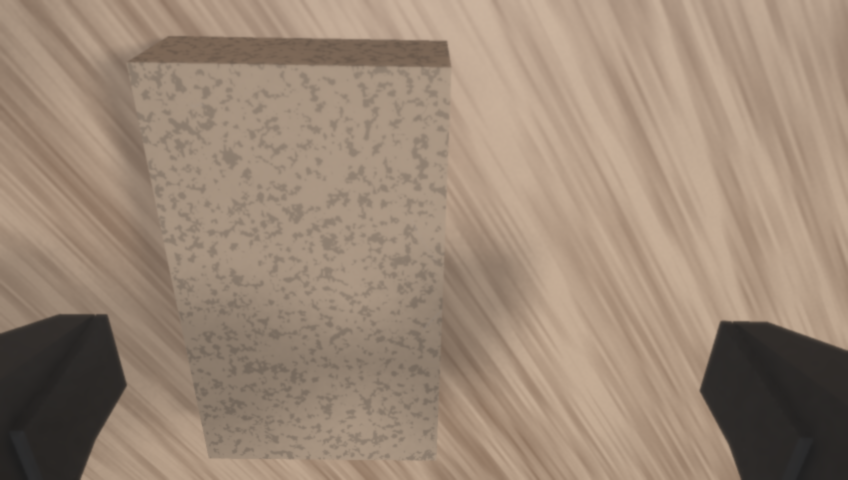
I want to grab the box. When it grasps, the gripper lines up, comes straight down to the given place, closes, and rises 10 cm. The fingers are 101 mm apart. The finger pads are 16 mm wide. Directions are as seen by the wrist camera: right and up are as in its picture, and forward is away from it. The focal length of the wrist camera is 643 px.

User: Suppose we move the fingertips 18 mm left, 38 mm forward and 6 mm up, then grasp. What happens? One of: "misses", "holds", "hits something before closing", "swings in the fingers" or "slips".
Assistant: holds

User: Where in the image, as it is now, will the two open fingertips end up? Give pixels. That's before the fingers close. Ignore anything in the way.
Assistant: (120, 297) and (560, 302)

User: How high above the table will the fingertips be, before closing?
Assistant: 8 mm

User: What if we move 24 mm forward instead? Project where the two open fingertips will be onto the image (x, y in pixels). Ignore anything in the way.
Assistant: (174, 329) and (656, 334)

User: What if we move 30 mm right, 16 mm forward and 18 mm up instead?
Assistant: (310, 242) and (824, 249)

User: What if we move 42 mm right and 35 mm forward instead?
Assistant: (381, 323) and (828, 328)
